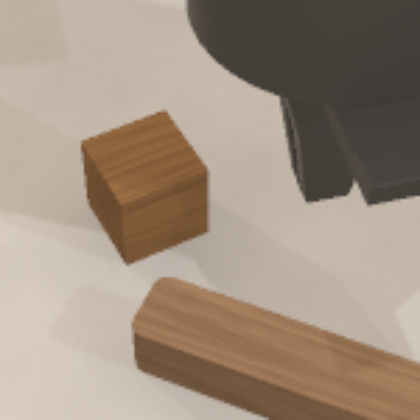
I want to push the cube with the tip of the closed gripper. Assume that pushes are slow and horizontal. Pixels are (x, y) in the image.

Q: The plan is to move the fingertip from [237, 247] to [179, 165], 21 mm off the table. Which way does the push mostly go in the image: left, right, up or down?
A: up

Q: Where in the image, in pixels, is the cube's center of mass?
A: [145, 187]

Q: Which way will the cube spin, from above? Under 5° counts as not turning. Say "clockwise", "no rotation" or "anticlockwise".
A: anticlockwise
